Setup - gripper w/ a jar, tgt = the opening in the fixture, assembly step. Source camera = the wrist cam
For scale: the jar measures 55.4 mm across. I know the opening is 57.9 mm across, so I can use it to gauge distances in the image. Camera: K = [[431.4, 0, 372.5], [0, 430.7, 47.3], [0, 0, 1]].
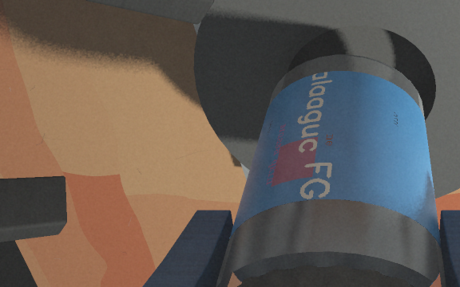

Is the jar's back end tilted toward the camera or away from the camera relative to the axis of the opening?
away

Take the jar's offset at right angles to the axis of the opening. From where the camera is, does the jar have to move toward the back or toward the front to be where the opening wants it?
front

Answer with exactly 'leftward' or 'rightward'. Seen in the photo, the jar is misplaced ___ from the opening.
leftward
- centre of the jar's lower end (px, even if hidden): [347, 112]
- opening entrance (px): [360, 93]
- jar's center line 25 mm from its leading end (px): [342, 167]
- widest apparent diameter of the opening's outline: 151 px
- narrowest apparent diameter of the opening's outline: 123 px
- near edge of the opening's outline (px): [365, 25]
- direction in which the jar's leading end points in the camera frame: [0.01, -0.58, 0.82]
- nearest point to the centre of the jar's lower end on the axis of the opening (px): [359, 108]
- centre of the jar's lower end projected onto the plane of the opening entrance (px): [348, 96]
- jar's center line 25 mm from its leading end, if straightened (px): [342, 161]
